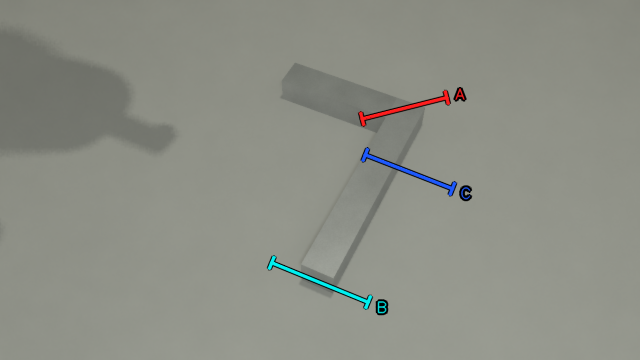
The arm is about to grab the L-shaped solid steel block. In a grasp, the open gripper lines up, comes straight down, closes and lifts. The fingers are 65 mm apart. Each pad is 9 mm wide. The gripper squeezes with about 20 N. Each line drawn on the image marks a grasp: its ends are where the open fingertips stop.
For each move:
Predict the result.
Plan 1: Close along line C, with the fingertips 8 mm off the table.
It's held firmly, and lifts cleanly.
